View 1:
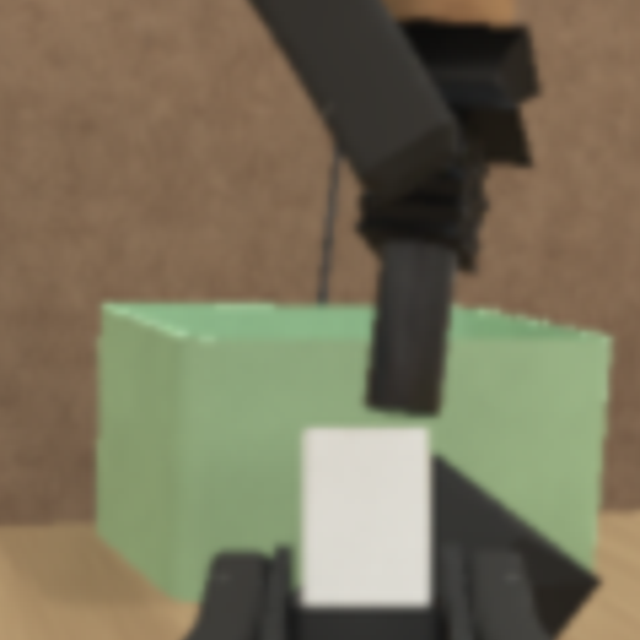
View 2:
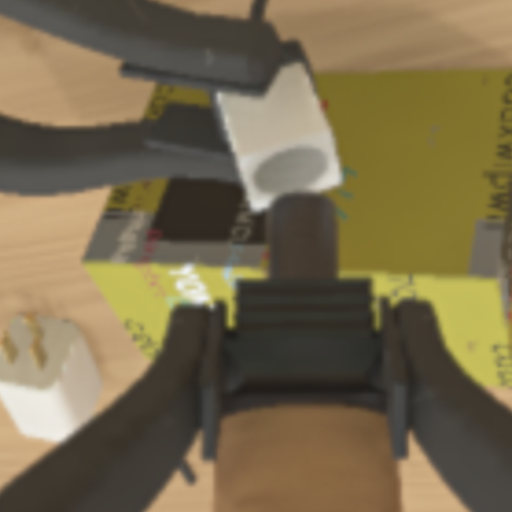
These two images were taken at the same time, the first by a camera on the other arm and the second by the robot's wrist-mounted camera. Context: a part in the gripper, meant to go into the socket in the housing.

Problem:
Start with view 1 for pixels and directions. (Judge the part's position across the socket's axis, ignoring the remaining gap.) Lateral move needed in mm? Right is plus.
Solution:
-4 mm
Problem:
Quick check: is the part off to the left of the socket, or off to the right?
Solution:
It's off to the right.
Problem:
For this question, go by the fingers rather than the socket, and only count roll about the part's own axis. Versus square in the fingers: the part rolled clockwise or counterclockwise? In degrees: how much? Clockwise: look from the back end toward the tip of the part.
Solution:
0°
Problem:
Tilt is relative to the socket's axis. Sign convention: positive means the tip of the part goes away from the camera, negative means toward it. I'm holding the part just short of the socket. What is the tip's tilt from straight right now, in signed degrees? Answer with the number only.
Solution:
15
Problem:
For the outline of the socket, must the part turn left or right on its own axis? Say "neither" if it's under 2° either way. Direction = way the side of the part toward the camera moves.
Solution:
Right
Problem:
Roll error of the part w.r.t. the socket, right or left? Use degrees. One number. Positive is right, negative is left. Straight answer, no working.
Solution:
-8
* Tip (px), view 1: [402, 412]
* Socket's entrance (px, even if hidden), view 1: [366, 452]
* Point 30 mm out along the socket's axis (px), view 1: [366, 222]
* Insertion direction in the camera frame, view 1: [0.00, 0.94, -0.34]
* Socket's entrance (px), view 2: [290, 171]
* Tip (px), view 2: [302, 205]
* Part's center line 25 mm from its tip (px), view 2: [304, 326]
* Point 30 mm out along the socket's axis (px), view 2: [335, 293]
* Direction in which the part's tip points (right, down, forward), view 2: [0.00, -0.79, 0.61]
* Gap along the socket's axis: 5 mm
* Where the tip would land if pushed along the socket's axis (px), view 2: [295, 186]
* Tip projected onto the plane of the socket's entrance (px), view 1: [402, 453]
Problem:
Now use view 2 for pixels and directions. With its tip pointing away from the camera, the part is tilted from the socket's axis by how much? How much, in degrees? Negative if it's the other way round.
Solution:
-5
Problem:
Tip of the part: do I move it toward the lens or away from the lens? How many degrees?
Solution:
Away from the lens, 5°
